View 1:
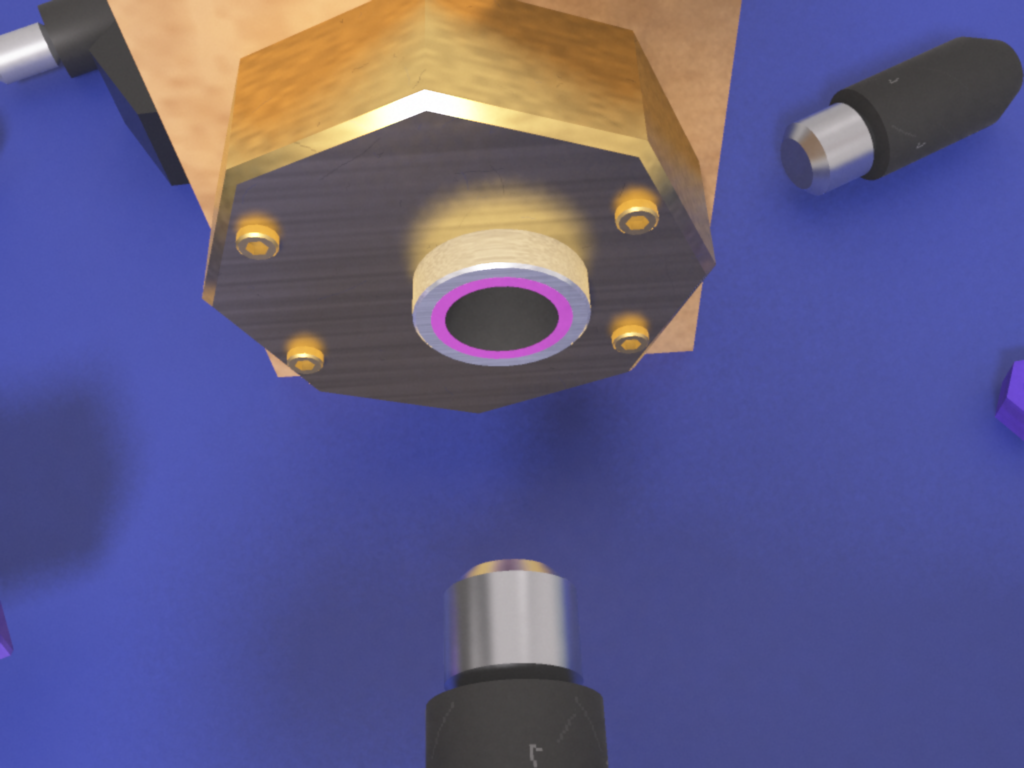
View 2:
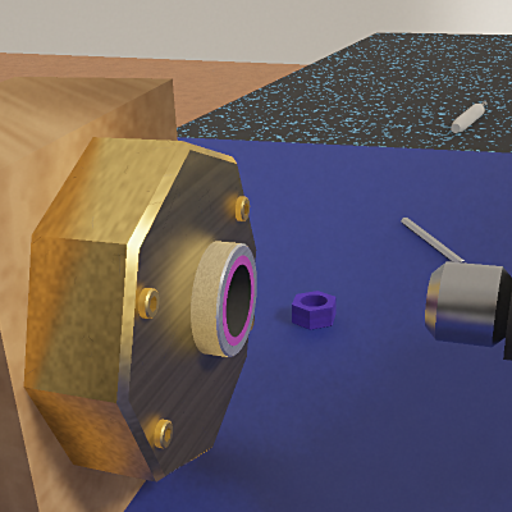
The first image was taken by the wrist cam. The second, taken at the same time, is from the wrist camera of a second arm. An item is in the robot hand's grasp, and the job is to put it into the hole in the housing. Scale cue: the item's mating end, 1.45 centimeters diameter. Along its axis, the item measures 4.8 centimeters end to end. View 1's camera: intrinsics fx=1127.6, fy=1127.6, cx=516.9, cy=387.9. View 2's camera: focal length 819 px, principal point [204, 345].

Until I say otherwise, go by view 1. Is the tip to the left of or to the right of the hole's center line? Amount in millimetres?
0 mm
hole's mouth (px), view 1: [501, 320]
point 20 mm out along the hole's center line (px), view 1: [507, 456]
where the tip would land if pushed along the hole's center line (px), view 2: [237, 279]
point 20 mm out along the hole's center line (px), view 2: [335, 312]
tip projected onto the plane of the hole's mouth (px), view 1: [499, 298]
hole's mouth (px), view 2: [238, 300]
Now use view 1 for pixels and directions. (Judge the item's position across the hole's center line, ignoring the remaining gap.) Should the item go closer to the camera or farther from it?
Farther
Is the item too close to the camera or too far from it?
Too close
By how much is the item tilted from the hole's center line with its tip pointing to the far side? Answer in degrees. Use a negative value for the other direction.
0.0
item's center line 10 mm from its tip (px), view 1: [513, 667]
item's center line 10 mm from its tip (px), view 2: [486, 306]
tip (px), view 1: [509, 577]
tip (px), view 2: [429, 300]
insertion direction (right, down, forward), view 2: [-0.92, -0.13, 0.36]
